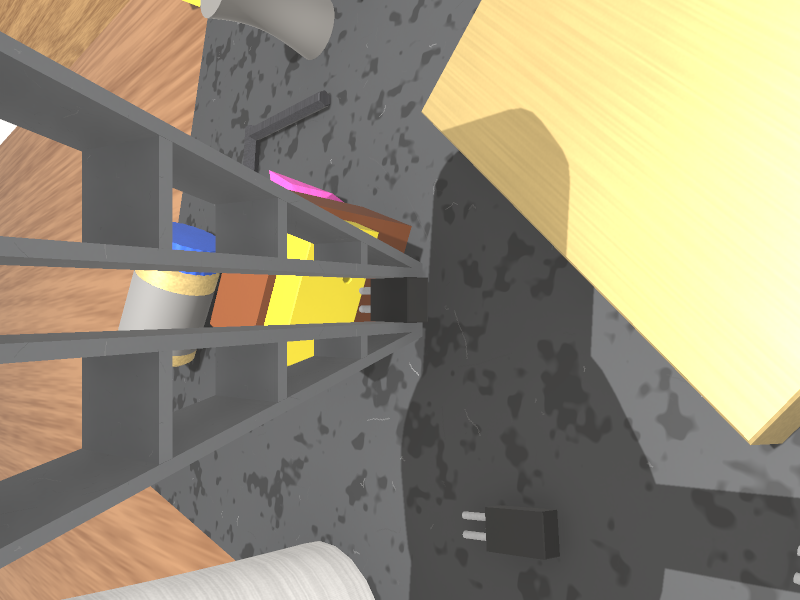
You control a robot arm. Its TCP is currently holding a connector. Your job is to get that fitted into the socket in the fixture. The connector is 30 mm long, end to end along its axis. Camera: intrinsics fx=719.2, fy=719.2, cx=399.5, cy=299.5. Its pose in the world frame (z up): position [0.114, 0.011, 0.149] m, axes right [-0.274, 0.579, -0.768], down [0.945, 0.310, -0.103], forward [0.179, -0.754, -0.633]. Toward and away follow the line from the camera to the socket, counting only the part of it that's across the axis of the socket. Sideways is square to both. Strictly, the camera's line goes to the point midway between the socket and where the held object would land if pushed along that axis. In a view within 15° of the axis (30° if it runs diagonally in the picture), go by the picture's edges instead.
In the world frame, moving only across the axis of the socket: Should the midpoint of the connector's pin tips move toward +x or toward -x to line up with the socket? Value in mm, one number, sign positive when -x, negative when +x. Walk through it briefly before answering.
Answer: Move toward the bottom of the picture ≈ -5.7 mm, along [0.96, 0.00, 0.29]
Move further from the camera ≈ -1.4 mm, along [0.29, 0.00, -0.96]
x: -5.7 × 0.96 + -1.4 × 0.29 = -5.9 mm
Final answer: 5.9
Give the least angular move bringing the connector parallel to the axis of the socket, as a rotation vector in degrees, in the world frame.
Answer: [-9, 0, -17]
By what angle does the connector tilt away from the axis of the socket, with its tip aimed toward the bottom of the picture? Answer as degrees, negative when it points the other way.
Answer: 14
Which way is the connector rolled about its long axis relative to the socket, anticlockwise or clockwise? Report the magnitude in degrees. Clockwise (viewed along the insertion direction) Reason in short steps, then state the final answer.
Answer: Across its tip, its midline runs from (362, 312) to (362, 287)
Matched to the socket, that would run from (360, 312) to (363, 287)
So it's rolled about 7° anticlockwise
Final answer: 7° anticlockwise
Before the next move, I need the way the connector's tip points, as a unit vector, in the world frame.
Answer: [0.29, -0.94, -0.16]
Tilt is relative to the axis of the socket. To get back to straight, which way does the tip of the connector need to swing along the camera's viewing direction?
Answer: Toward the camera
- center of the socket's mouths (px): (349, 270)
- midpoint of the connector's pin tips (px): (362, 300)
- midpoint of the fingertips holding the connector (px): (405, 300)
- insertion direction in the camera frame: [-0.58, -0.31, 0.75]
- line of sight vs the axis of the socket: 36°
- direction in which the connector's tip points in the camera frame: [-0.50, 0.00, 0.86]
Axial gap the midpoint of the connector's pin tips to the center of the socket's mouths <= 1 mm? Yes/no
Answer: no
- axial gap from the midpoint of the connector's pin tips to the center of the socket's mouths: 10.1 mm
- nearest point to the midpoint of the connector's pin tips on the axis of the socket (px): (368, 280)
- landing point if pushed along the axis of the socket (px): (343, 289)
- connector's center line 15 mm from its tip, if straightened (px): (392, 317)
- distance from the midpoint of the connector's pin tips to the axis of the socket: 5.9 mm
